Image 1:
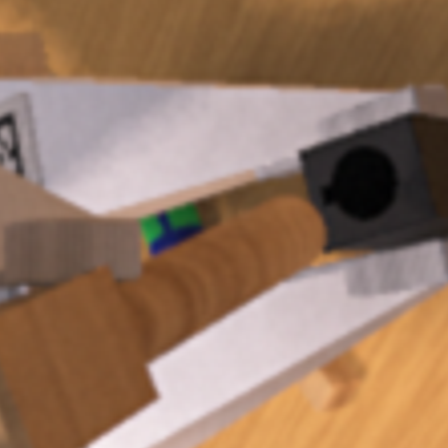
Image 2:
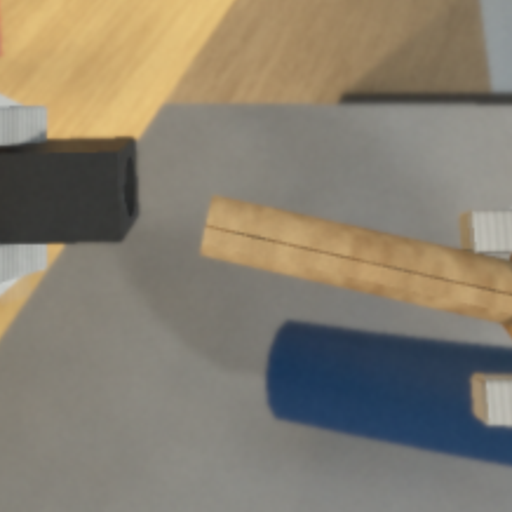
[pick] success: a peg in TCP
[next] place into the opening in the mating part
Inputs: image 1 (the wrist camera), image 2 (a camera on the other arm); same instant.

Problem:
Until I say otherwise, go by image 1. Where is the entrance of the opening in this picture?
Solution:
x=364, y=183
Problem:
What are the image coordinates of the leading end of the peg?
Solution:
x=289, y=232
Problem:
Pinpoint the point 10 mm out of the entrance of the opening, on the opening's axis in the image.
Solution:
x=325, y=181
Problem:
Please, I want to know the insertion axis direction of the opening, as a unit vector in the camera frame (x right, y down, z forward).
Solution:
[0.47, 0.01, 0.88]
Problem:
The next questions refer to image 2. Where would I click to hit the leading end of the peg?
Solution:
x=206, y=224
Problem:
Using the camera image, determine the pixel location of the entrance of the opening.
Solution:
x=130, y=186
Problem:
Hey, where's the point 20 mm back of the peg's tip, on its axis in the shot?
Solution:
x=344, y=255
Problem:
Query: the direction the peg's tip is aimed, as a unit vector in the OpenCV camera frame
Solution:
[-0.97, -0.20, 0.11]
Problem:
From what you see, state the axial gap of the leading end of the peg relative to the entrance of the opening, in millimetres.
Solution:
11.7 mm
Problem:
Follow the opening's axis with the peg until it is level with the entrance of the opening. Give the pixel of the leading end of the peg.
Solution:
x=126, y=225
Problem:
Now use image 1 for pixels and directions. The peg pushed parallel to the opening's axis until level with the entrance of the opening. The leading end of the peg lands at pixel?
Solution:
x=336, y=232
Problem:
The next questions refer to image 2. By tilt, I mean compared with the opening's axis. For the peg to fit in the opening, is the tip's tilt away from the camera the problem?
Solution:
No
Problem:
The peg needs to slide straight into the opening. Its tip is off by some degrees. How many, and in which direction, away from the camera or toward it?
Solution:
3 degrees, toward the camera.
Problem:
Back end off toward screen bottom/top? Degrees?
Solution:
Toward screen bottom, 13°
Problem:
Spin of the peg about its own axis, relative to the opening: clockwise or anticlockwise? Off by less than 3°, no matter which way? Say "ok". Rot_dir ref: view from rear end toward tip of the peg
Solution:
ok
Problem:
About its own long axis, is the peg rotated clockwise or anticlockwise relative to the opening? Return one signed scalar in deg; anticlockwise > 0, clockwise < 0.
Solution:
1
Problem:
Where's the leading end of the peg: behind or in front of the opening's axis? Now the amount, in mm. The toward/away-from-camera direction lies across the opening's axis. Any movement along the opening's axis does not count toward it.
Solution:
in front, 4.1 mm
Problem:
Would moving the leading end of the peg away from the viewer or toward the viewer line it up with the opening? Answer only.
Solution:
away
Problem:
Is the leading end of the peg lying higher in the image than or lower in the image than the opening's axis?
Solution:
lower
